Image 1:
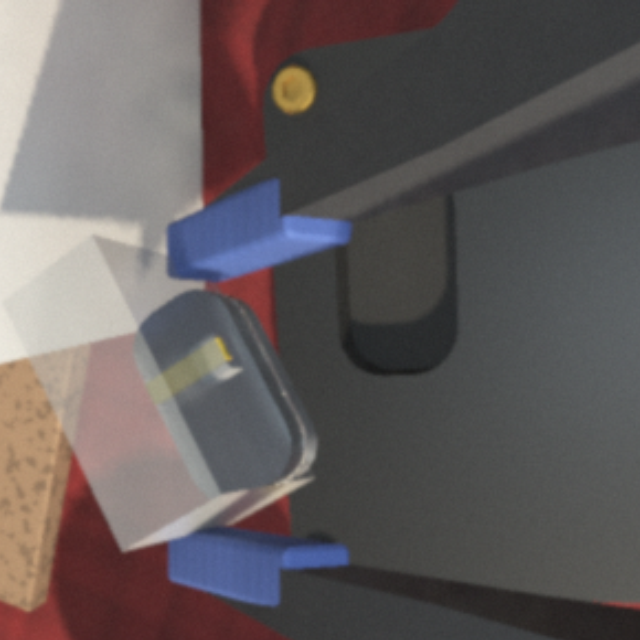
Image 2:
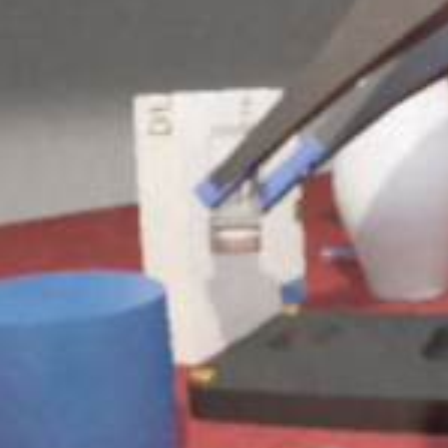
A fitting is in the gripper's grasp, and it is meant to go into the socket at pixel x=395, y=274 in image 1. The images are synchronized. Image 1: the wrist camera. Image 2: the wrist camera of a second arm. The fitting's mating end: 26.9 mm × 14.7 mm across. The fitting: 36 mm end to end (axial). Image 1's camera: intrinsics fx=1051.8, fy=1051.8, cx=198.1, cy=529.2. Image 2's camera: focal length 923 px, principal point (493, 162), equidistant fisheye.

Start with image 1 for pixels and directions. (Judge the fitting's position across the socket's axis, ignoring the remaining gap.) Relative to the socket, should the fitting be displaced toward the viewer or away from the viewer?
Toward the viewer
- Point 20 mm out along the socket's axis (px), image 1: (363, 282)
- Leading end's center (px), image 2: (235, 253)
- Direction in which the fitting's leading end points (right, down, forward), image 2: [0.05, 1.00, -0.08]
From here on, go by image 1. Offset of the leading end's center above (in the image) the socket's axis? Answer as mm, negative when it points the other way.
-9
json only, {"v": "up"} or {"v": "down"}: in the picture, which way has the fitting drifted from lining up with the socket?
{"v": "down"}
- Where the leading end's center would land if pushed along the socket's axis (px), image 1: (305, 368)
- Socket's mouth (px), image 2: (303, 336)
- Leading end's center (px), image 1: (243, 396)
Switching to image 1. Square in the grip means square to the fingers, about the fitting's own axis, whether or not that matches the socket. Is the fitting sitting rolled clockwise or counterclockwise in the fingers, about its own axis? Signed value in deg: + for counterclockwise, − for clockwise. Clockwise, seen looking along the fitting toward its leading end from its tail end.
28
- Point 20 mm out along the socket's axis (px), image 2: (299, 273)
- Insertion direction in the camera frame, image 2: [0.03, 1.00, 0.09]
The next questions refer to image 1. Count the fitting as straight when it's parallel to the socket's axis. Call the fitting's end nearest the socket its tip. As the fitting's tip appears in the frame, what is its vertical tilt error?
Tip tilted down
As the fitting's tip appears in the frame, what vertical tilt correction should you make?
Tip tilted up
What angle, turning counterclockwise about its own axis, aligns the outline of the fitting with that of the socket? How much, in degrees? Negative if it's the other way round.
-28
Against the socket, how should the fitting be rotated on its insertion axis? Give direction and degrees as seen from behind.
Clockwise 28°
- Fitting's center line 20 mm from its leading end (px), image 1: (176, 395)
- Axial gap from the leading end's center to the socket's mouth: 29 mm
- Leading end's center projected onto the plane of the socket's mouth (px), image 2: (242, 347)
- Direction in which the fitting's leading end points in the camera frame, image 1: [0.44, -0.11, 0.89]
